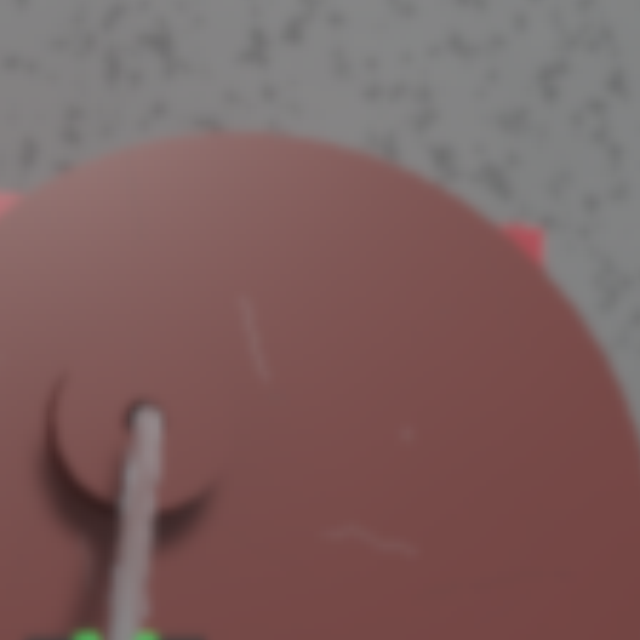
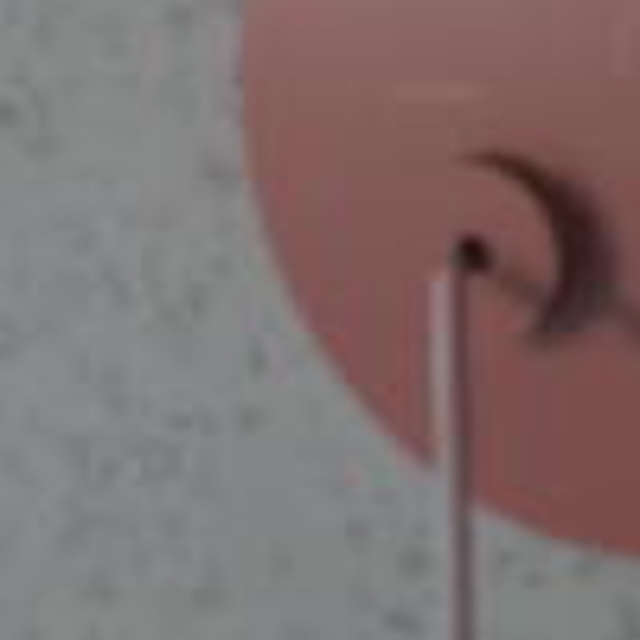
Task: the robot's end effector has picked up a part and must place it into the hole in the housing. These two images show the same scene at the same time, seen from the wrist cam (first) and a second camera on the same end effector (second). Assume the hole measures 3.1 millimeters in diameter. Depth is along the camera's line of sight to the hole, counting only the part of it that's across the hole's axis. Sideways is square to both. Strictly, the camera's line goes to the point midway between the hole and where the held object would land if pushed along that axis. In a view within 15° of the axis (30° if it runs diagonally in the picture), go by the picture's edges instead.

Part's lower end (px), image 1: (148, 406)
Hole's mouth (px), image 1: (144, 420)
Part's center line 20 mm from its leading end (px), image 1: (138, 499)
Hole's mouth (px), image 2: (472, 255)
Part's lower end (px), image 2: (453, 257)
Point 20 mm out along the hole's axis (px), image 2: (335, 318)
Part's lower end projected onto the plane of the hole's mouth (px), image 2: (463, 252)
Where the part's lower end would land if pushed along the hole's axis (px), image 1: (144, 410)
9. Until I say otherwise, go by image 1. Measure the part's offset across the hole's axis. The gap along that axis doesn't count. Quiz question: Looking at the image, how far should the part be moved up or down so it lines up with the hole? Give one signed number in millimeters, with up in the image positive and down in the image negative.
-1 mm
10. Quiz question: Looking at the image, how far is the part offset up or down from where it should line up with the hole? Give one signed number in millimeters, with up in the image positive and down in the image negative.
+1 mm
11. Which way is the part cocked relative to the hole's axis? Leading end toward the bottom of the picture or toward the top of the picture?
Up
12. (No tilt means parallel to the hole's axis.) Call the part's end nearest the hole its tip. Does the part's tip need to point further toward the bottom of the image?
Yes
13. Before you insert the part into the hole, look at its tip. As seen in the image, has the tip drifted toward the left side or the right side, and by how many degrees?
The right side, 12.3 degrees
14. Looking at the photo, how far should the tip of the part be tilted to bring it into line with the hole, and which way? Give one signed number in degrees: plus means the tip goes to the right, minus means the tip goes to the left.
-12.3°
